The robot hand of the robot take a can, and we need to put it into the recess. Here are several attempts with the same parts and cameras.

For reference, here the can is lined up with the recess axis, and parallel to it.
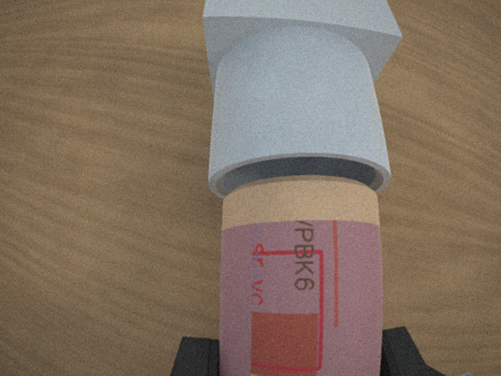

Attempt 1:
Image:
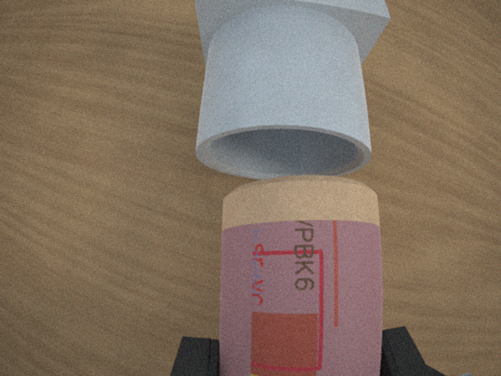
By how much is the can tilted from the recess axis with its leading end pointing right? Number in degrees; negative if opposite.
-2
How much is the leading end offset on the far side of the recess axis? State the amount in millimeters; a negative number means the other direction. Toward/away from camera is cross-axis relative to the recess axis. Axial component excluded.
-1.6
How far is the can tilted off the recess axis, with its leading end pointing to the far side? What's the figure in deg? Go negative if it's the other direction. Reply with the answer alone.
+5
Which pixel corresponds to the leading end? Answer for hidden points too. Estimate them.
(300, 198)
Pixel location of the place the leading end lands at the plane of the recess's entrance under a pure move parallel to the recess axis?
(300, 159)
